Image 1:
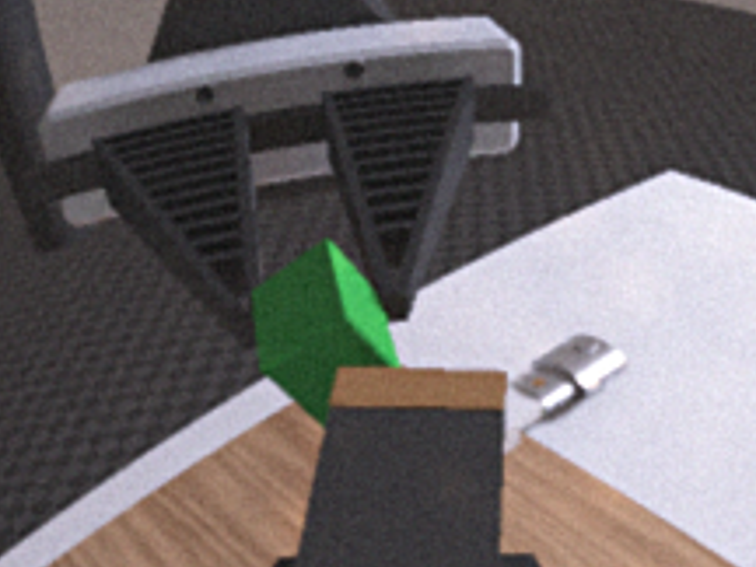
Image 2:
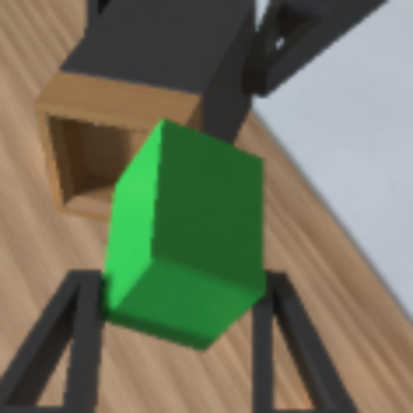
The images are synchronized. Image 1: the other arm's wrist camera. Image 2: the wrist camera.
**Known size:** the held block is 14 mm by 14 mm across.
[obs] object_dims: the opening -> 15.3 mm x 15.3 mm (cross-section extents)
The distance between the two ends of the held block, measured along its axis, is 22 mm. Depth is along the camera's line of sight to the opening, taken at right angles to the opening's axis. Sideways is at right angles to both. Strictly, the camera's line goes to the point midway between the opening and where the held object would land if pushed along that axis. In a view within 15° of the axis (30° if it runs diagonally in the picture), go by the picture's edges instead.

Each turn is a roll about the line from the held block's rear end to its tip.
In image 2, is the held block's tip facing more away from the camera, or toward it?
Away
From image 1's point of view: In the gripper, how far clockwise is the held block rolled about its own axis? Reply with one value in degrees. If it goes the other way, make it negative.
-30
